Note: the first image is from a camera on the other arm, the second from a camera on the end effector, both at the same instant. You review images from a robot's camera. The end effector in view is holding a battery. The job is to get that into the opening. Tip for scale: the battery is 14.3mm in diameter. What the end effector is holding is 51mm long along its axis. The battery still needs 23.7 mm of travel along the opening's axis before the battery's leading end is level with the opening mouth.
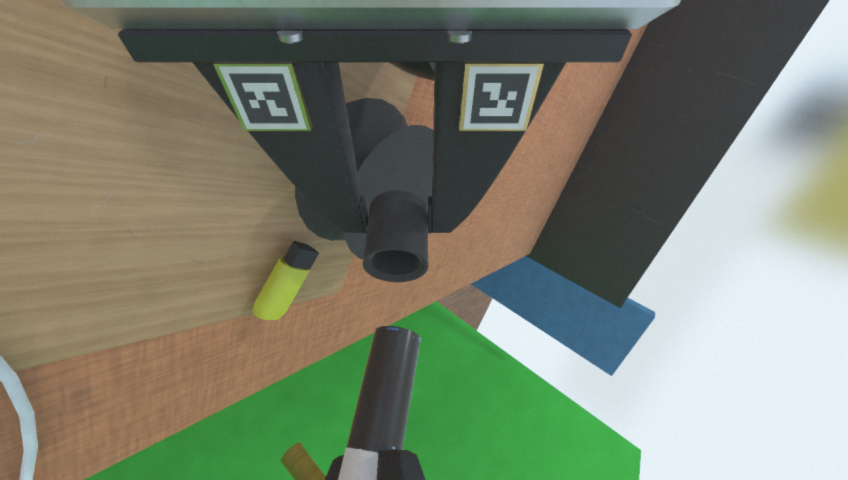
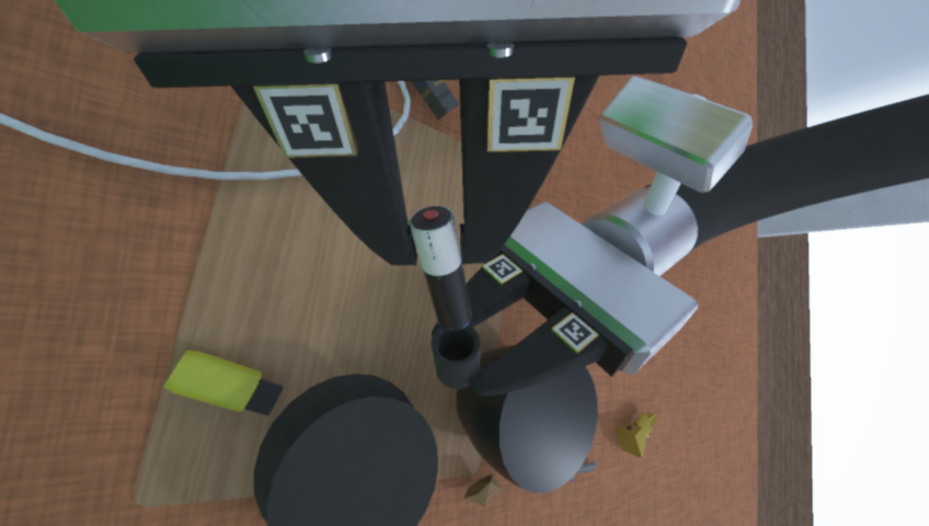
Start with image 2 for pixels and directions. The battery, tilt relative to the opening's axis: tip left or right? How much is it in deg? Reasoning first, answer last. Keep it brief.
Tip at (454, 317)
50 mm back along its center line: (431, 217)
If it were straight, that would be at (447, 227)
The difference has a component of 16.2 px left
At about 3.22 px/mm, that's 16.2 / 3.22 = 5.0 mm
Its rear end leans asin(5.0 / 50) = 6° that way, so its tip points right
So: 6° right
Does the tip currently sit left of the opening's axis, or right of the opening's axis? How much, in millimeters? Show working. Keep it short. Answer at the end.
Tip at (454, 317), opening at (455, 342)
Gap along the axis ≈ 23.7 mm
Pushed straight in, it lands at (456, 346)
Its miss has a component of 0.9 px right
Scale that way ≈ 2.18 px/mm
Offset = 0.9 / 2.18 = 0.4 mm
So: 0.4 mm right
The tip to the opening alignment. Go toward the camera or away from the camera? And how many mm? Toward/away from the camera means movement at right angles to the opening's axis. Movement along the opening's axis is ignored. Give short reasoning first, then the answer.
Image 2: tip at (454, 317), opening at (455, 342)
Image 1: tip at (398, 333), opening at (395, 266)
Let g be the gap along the axis, d the offset away from image 2's camera, and s the offset to the right in image 2
s ≈ 0.4 mm
In image 2 it looks 9.9 mm out along the axis: 0.49 g + 0.87 d = 9.9
In image 1 it looks 20.6 mm out along the axis: 0.85 g - 0.24 d - 0.46 s = 20.6
Solving: g = 23.9 mm, d = -2.1 mm
So: 2.1 mm away
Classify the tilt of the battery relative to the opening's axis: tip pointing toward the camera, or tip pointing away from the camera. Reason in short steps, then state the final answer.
If it were straight, the battery would be seen about 33° from end-on
It's seen about 40° from end-on
Its rear end leans 40 - 33 = 7° away from the camera, so its tip points toward the camera
So: Toward
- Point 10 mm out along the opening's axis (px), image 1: (394, 292)
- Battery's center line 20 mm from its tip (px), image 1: (383, 405)
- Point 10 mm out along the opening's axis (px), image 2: (454, 331)
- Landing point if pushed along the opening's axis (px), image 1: (401, 267)
